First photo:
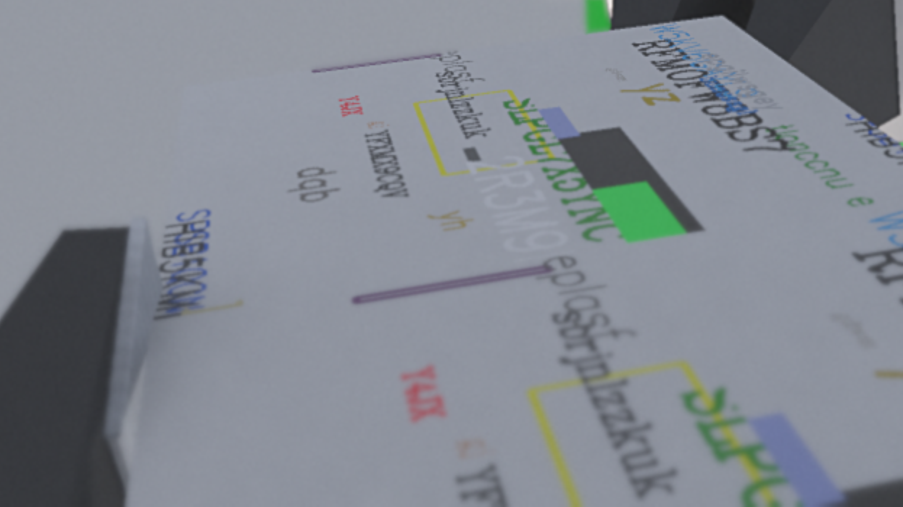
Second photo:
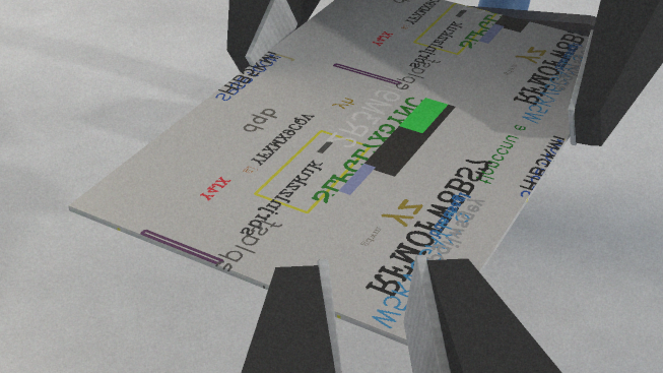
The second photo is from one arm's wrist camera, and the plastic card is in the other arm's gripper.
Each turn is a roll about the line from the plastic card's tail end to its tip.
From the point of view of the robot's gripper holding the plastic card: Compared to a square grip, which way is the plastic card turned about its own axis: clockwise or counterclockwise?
Counterclockwise
